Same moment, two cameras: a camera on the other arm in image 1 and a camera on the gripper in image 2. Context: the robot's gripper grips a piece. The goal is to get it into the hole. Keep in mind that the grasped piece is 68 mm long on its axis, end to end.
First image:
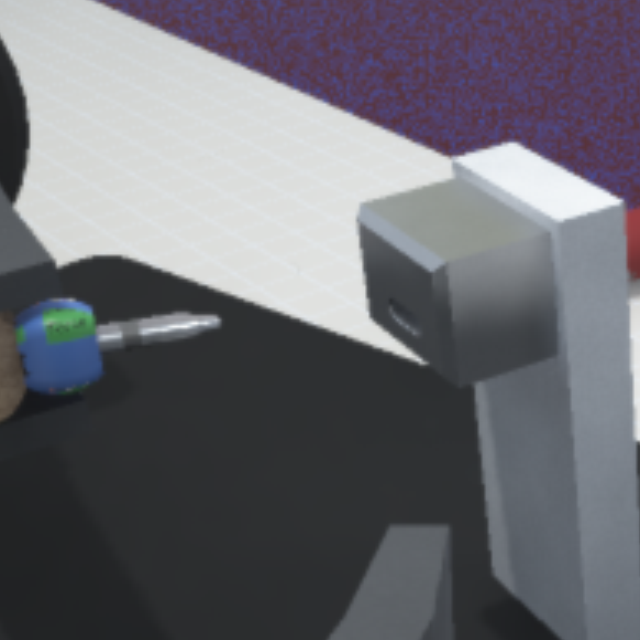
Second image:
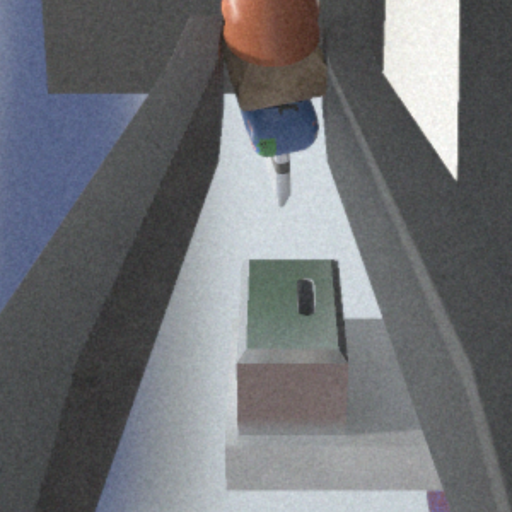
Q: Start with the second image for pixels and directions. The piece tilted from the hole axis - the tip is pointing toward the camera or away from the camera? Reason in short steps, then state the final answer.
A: If it were straight, the piece would be seen about 55° from end-on
It's seen about 42° from end-on
Its tail end leans 55 - 42 = 13° toward the camera, so its tip points away from the camera
Answer: away
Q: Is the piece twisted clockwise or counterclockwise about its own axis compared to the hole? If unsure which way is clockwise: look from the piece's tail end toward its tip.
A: counterclockwise
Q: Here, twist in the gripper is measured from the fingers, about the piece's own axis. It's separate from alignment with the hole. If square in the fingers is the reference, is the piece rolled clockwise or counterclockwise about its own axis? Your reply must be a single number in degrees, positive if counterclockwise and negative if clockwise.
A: 14
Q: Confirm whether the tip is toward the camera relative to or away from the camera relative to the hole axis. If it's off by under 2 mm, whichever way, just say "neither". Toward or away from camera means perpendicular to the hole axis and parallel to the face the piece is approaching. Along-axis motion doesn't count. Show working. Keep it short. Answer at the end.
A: The second image: tip at [279, 198], hole at [306, 296]
The first image: tip at [217, 321], hole at [405, 317]
Let g be the gap along the axis, d the offset away from the second image's camera, and s the offset to the right in the second image
s ≈ -5.8 mm
In the second image it looks 18.6 mm out along the axis: 0.76 g + 0.65 d + 0.01 s = 18.6
In the first image it looks 29.3 mm out along the axis: 0.93 g - 0.32 d + 0.17 s = 29.3
Solving: g = 30.3 mm, d = -6.7 mm
Answer: toward
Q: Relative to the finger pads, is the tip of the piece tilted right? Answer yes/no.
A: yes
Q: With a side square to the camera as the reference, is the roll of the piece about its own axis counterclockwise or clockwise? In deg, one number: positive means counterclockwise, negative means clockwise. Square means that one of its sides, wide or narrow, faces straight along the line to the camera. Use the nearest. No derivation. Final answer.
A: 12
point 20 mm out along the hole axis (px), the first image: [296, 350]
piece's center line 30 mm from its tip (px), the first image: [28, 350]
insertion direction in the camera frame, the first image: [0.85, -0.31, 0.43]
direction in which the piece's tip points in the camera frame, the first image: [0.95, -0.18, 0.27]
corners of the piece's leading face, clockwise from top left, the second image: [273, 190], [279, 188], [285, 206], [278, 207]
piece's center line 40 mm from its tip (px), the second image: [272, 43]
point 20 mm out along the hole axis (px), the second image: [307, 220]
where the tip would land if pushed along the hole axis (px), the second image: [278, 317]
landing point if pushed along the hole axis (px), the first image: [384, 272]
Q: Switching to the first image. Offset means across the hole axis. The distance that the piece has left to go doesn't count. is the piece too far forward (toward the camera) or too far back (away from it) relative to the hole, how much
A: too far back, 3.2 mm
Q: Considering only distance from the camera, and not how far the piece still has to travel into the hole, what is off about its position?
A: It is too far from the camera
